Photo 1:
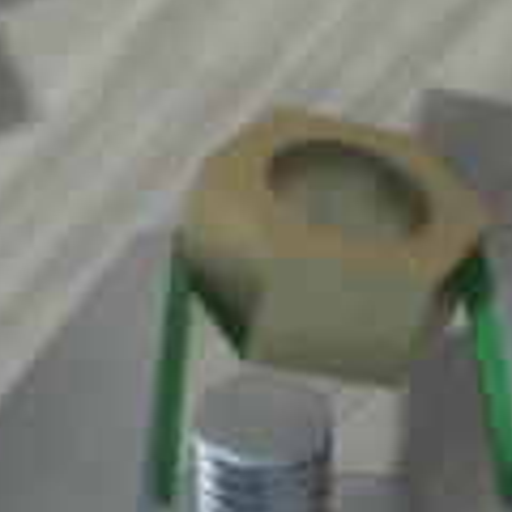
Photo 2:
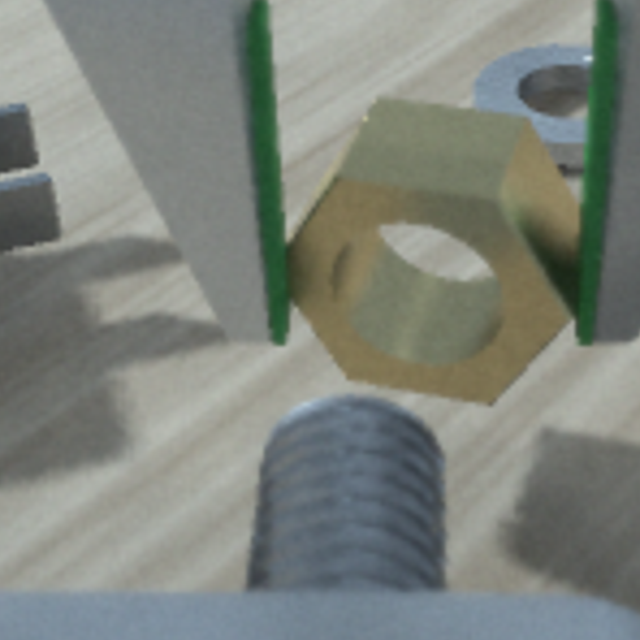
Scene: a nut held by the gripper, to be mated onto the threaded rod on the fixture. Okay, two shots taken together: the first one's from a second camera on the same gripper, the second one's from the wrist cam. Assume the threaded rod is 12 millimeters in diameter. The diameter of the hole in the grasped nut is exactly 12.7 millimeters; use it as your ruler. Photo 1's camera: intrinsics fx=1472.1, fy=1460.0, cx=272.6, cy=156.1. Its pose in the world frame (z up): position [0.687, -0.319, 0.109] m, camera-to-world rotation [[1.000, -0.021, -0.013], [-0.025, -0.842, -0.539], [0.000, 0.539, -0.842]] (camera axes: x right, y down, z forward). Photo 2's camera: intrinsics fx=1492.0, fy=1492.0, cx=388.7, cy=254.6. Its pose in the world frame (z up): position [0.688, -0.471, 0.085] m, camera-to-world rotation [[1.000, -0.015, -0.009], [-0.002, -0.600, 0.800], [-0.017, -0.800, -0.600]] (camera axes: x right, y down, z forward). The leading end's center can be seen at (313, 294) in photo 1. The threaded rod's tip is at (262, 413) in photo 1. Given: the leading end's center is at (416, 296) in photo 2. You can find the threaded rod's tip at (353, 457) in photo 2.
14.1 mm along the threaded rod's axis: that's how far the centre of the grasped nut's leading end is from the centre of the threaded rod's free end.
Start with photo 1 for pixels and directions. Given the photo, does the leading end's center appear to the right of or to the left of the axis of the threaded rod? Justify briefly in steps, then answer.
Leading end at (313, 294), threaded rod at (262, 413)
Gap along the axis ≈ 14.1 mm
Pushed straight on, it lands at (311, 430)
Its miss has a component of 48.5 px right
Scale that way ≈ 12.17 px/mm
Offset = 48.5 / 12.17 = 4.0 mm
So: Right
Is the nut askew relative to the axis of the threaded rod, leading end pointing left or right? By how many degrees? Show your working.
Leading end at (313, 294)
10 mm back along its center line: (349, 191)
If it were straight, that would be at (315, 186)
The difference has a component of 33.8 px right
At about 13.74 px/mm, that's 33.8 / 13.74 = 2.5 mm
Its tail end leans asin(2.5 / 10) = 14° that way, so its leading end points left
So: 14 degrees left
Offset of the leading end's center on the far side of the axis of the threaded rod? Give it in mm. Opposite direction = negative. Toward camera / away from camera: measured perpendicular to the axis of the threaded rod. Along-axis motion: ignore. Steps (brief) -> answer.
Photo 1: leading end at (313, 294), threaded rod at (262, 413)
Photo 2: leading end at (416, 296), threaded rod at (353, 457)
Let g be the gap along the axis, d the offset away from photo 1's camera, and s the offset to the right in photo 1
s ≈ 4.0 mm
In photo 1 it looks 9.0 mm out along the axis: 0.74 g + 0.68 d - 0.01 s = 9.0
In photo 2 it looks 11.5 mm out along the axis: 0.7 g - 0.71 d + 0.06 s = 11.5
Solving: g = 14.1 mm, d = -2.0 mm
So: -2.0
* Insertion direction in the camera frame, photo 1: [0.00, 0.84, 0.54]
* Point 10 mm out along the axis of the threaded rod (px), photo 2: (359, 355)
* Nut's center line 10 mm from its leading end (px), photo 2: (450, 215)
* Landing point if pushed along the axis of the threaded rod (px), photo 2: (415, 435)
